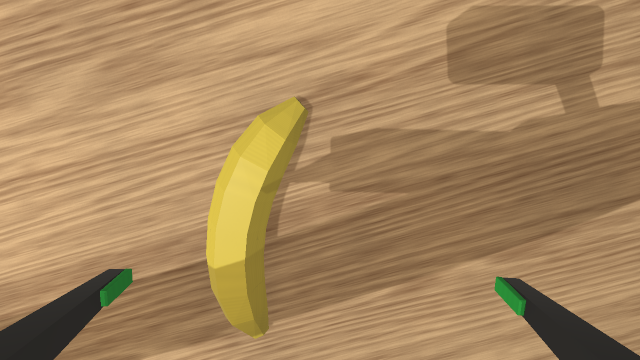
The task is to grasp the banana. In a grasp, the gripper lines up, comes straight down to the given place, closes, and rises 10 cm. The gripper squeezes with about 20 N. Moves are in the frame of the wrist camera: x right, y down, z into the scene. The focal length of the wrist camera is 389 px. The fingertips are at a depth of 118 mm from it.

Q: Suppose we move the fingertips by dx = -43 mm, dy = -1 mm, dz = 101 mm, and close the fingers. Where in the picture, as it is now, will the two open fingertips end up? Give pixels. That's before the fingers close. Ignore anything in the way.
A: (141, 229) and (337, 234)

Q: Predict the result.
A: It's held firmly, and lifts cleanly.
